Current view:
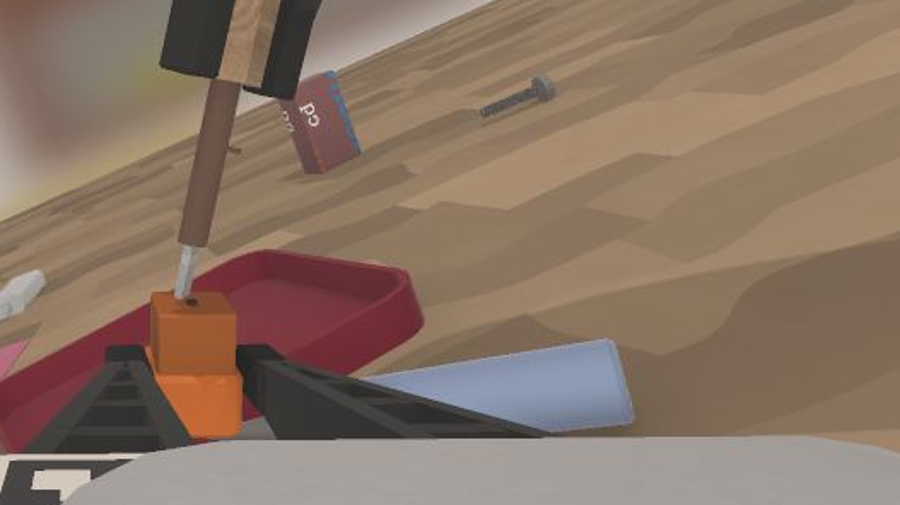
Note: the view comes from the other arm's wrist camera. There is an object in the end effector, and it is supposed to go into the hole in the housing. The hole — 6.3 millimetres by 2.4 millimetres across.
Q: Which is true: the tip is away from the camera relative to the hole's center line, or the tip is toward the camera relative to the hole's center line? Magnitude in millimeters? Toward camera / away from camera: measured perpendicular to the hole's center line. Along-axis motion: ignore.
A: toward, 0.3 mm
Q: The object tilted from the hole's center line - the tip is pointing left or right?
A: left
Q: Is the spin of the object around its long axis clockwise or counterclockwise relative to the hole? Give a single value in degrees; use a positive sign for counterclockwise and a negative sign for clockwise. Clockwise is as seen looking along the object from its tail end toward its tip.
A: -24
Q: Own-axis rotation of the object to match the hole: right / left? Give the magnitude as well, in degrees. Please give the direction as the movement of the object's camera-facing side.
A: right, 24°
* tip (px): (181, 295)
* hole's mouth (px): (191, 302)
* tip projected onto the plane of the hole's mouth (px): (180, 302)
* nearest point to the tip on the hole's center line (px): (192, 295)
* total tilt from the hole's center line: 10°
